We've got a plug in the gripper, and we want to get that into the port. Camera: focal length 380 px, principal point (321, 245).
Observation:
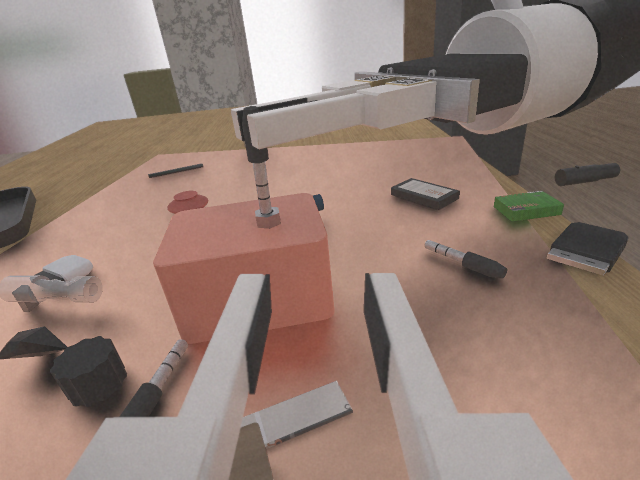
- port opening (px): (267, 211)
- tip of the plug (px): (266, 212)
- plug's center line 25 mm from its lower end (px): (259, 168)
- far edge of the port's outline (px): (266, 209)
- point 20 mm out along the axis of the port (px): (260, 176)
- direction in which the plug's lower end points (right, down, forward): [0.05, 0.82, 0.57]
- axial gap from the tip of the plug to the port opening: 0.0004 m
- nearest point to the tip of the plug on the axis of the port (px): (266, 211)
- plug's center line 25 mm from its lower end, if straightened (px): (257, 167)
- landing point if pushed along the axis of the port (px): (266, 212)
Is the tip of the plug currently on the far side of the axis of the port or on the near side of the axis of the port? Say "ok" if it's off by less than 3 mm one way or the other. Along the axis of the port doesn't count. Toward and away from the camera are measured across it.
ok
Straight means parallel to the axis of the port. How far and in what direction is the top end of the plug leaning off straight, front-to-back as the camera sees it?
5° toward the camera
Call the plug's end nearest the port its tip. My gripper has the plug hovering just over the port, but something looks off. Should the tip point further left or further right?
Further right.
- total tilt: 5°
